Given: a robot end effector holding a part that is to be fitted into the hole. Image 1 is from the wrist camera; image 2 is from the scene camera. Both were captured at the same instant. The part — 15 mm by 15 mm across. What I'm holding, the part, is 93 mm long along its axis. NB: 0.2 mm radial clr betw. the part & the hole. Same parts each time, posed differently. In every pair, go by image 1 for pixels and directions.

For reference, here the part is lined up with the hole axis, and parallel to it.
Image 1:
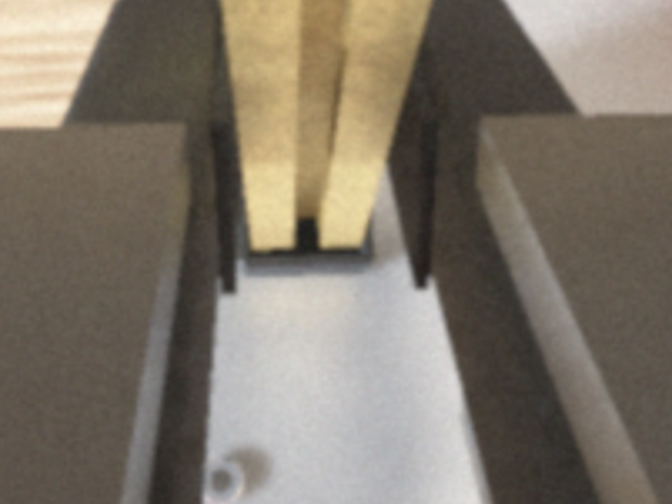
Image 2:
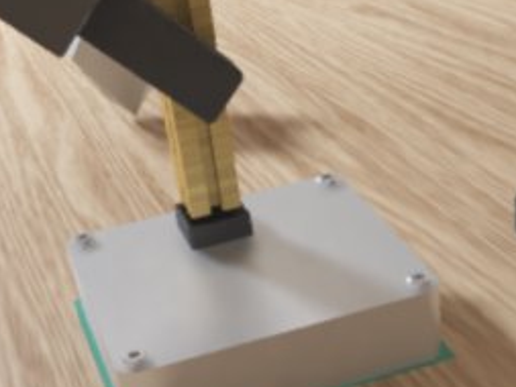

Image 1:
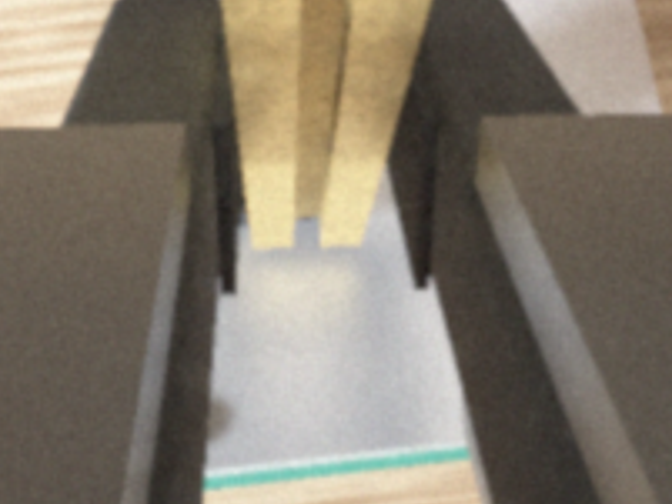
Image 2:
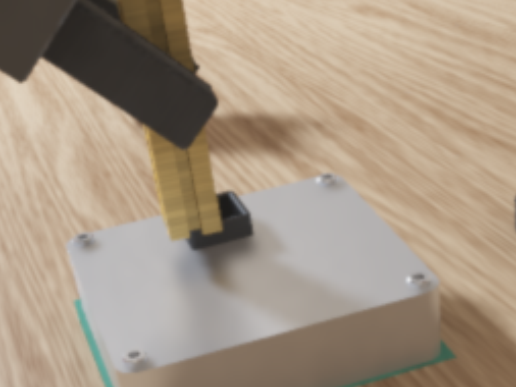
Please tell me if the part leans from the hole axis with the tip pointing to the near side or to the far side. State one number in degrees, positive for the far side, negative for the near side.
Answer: 0
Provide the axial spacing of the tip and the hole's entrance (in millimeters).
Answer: 0

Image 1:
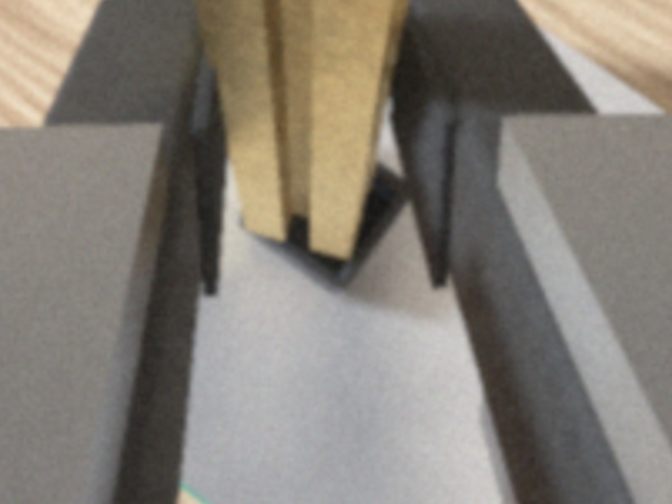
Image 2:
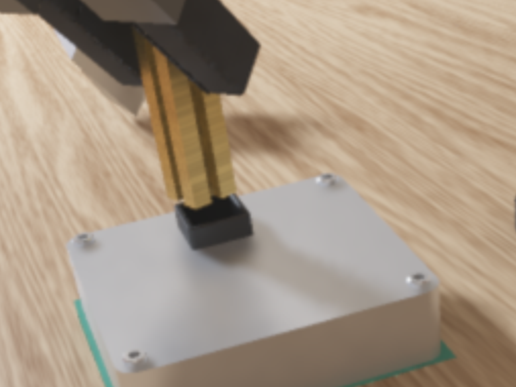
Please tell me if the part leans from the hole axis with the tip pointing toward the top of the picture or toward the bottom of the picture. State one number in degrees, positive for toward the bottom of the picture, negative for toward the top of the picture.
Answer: 3
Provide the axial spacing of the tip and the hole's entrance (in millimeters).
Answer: 4
